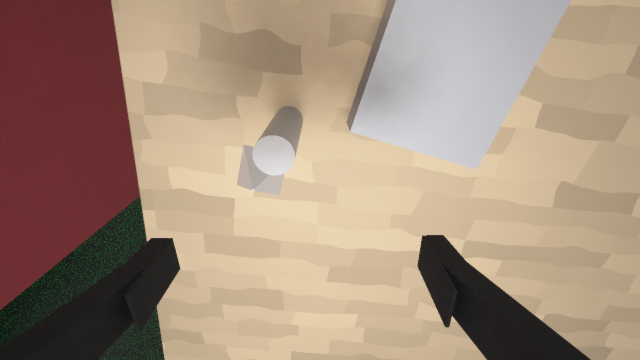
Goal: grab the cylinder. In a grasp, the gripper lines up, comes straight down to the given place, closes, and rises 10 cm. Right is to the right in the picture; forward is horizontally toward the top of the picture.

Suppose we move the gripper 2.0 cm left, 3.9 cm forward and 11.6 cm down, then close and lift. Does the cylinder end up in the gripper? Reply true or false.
false

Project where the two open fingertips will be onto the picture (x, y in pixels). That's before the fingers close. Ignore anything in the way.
(207, 112) and (350, 110)
